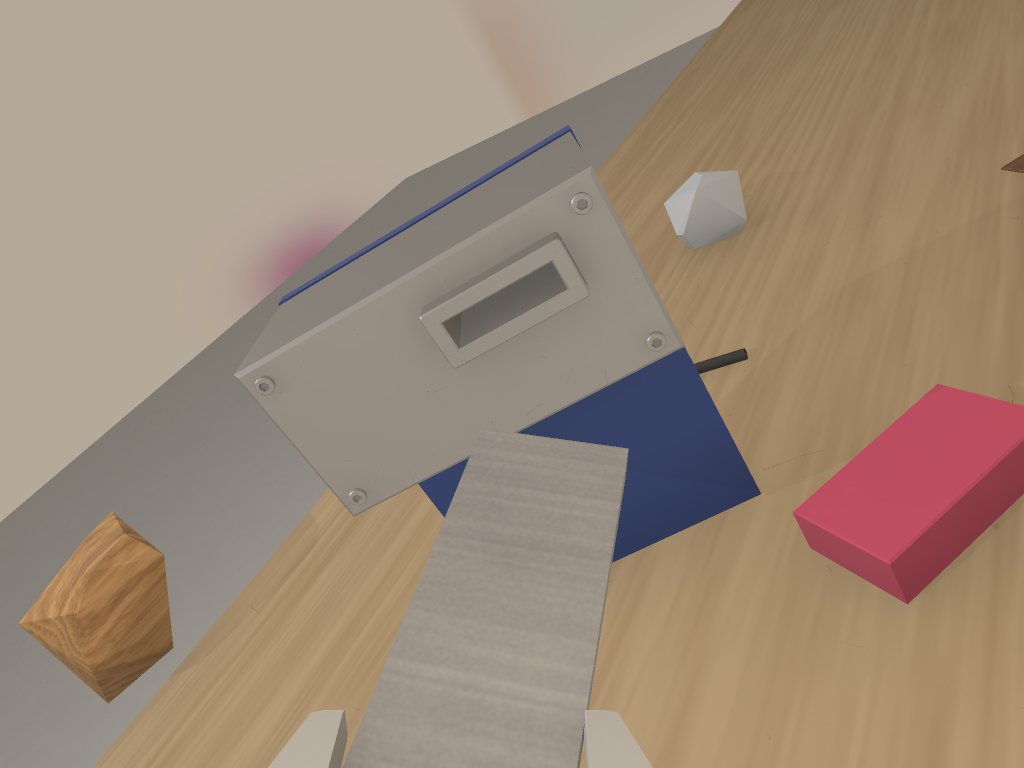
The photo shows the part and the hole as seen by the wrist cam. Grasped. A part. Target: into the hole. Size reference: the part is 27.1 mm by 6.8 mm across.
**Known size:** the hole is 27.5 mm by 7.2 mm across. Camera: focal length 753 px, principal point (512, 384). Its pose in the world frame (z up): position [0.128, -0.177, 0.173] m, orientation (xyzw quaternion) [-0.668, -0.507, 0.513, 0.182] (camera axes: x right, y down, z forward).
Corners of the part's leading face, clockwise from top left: (481, 427), (628, 447), (625, 475), (483, 454)
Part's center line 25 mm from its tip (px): (524, 554)
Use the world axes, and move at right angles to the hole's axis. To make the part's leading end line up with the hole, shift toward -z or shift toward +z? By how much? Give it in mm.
17 mm +z
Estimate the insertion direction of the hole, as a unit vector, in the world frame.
[-1.00, -0.08, 0.00]
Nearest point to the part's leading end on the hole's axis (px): (508, 380)
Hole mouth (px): (504, 307)
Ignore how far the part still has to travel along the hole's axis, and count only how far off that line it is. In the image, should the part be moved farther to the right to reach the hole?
No
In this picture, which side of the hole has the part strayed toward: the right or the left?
It has strayed toward the right.
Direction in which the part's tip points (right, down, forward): [0.23, -0.58, 0.78]
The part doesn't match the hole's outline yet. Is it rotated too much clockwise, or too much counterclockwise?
It's rotated too much clockwise.
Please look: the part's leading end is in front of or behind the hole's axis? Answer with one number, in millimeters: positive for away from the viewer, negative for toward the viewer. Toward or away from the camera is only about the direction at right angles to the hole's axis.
16
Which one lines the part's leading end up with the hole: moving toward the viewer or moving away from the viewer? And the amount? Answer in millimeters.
16 mm toward
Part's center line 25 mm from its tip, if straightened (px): (566, 537)
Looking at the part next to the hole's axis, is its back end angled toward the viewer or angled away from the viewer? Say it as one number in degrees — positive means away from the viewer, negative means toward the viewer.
8
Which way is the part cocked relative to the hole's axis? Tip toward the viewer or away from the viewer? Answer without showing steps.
Toward
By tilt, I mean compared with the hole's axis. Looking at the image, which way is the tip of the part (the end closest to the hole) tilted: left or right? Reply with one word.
right
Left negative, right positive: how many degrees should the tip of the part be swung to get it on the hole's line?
-16°
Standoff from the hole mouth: 35 mm
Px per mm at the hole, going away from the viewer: 4.3
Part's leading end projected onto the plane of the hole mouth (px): (541, 368)
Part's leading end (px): (553, 451)
